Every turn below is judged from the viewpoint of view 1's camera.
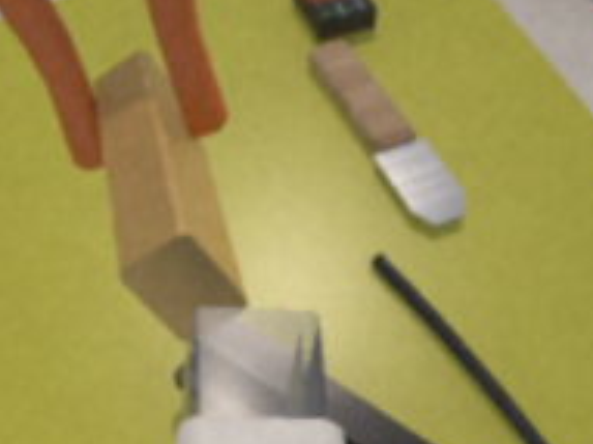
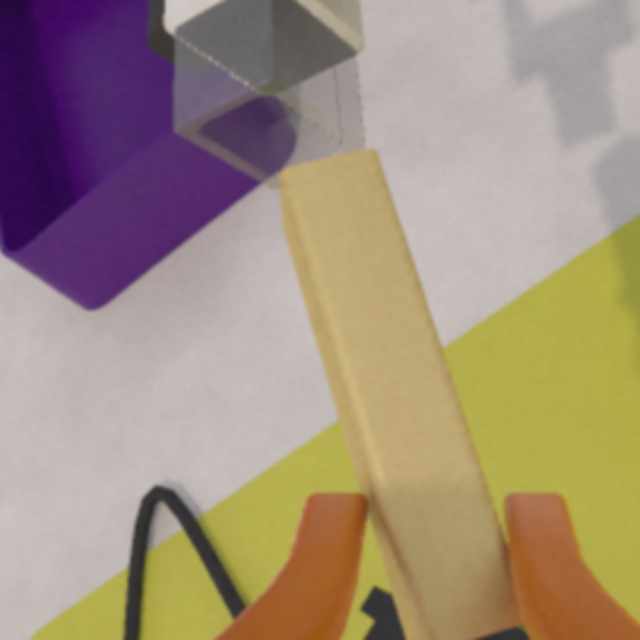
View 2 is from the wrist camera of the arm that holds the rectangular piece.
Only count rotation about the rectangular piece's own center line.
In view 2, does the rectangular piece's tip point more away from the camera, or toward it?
away
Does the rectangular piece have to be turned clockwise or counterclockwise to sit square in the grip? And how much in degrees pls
clockwise, 7 degrees
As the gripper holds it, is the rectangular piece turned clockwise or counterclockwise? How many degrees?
counterclockwise, 7 degrees
